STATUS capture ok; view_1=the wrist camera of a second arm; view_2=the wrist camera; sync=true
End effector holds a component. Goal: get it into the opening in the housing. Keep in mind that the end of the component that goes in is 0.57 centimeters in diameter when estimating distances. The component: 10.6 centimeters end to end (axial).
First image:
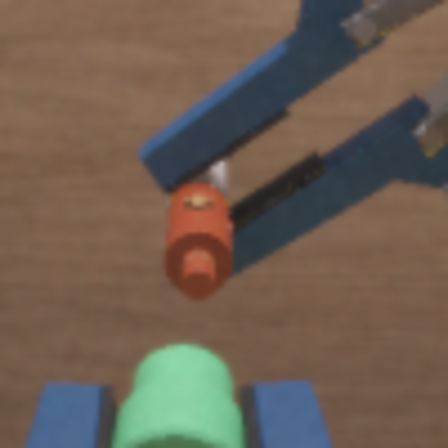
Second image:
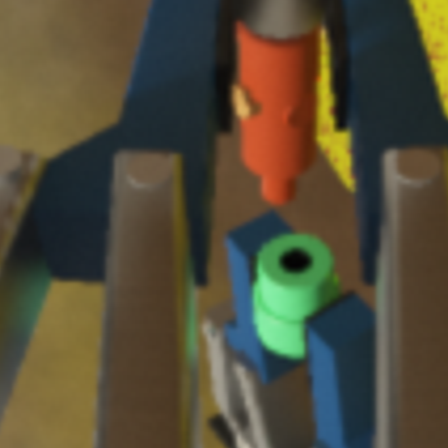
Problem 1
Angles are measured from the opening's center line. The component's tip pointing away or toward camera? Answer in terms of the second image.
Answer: toward
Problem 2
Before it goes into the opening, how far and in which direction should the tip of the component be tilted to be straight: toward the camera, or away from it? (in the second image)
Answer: 2.8° away from the camera
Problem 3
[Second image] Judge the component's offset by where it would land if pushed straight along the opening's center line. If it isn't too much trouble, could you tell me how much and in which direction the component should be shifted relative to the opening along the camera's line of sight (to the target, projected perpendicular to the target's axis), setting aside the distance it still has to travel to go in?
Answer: 3.3 mm away from the camera
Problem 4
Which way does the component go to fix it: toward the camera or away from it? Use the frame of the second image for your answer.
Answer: Away from the camera, 3.3 mm.
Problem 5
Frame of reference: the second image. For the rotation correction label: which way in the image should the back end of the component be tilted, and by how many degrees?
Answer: Left, 2.4°
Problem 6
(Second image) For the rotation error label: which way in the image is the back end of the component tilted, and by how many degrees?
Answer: Right, 2.4°
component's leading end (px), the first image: (198, 286)
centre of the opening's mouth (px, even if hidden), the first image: (183, 386)
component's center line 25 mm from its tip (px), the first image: (198, 235)
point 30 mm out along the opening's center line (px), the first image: (189, 294)
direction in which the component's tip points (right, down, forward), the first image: [-0.02, 0.20, -0.98]
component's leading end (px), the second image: (279, 192)
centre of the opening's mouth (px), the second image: (295, 260)
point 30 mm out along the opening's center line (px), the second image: (291, 162)
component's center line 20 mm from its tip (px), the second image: (280, 109)
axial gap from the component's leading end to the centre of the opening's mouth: 25.9 mm
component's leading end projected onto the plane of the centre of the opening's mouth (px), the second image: (285, 275)
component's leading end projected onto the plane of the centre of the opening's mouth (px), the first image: (194, 365)
